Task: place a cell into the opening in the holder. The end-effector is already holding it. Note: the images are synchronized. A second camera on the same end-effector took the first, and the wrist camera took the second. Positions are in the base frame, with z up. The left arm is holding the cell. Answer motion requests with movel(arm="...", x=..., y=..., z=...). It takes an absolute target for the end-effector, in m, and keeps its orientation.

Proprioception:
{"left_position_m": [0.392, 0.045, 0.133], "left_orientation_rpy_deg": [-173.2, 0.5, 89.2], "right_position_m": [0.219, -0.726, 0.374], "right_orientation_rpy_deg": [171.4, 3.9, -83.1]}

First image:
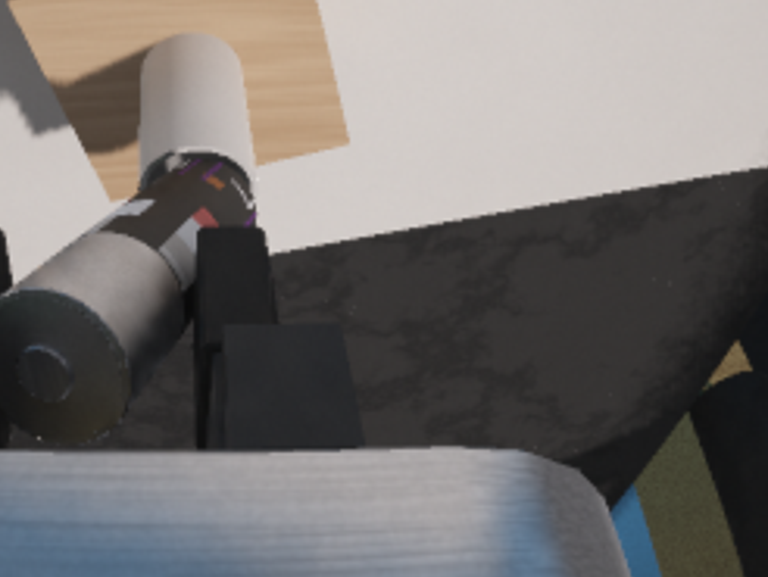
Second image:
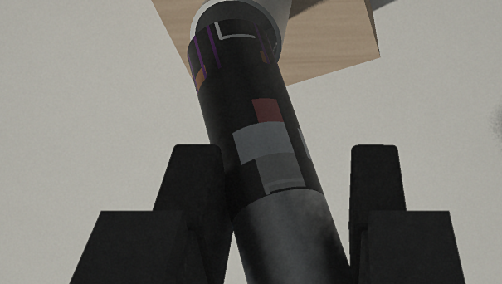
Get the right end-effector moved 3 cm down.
movel(arm="right", x=0.219, y=-0.726, z=0.344)
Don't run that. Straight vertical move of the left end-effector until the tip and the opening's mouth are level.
movel(arm="left", x=0.392, y=0.045, z=0.127)
